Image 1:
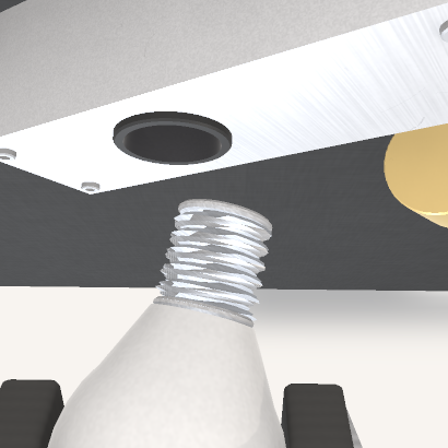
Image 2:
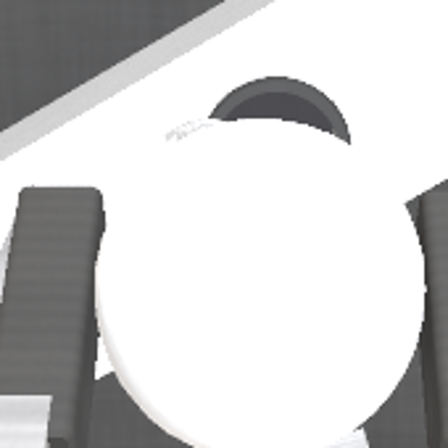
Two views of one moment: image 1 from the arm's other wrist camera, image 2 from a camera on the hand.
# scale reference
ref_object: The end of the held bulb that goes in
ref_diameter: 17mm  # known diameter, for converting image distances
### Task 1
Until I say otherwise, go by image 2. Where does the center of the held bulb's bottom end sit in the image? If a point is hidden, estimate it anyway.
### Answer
(202, 179)
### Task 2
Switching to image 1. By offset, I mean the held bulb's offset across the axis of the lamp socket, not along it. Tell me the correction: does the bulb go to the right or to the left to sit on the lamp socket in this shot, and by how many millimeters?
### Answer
To the left, 9.8 millimeters
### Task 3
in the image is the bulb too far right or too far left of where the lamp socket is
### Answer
too far right
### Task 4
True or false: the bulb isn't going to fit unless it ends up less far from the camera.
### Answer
False
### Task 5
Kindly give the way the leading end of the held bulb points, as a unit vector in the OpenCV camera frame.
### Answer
[0.22, -0.88, 0.41]
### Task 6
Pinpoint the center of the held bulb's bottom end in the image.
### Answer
(225, 215)
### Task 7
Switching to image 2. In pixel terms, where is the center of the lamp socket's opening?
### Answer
(276, 153)
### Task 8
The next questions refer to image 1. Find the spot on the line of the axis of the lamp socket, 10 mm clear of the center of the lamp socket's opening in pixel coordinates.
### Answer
(169, 198)
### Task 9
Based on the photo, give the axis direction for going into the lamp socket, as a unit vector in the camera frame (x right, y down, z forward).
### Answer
[0.01, -0.91, 0.42]
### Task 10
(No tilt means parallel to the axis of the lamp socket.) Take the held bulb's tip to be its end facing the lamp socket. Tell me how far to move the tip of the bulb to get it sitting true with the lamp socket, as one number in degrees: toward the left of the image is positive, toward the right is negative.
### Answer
12°
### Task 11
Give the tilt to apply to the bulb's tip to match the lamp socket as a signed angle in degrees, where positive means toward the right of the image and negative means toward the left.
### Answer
-12°
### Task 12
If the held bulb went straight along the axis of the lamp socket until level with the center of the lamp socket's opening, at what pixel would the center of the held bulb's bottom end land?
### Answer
(226, 145)
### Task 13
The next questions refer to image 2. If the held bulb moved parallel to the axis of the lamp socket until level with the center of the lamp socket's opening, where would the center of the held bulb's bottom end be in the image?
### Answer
(206, 153)
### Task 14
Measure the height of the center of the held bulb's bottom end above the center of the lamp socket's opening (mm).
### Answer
12.8 mm
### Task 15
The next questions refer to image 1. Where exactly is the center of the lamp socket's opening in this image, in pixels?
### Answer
(172, 145)
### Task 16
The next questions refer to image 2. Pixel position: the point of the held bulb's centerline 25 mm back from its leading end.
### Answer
(237, 243)
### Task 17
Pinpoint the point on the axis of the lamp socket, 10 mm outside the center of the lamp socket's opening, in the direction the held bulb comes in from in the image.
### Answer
(276, 173)
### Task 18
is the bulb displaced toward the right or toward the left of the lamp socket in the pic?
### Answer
toward the left
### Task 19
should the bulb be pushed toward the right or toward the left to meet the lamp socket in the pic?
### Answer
toward the right
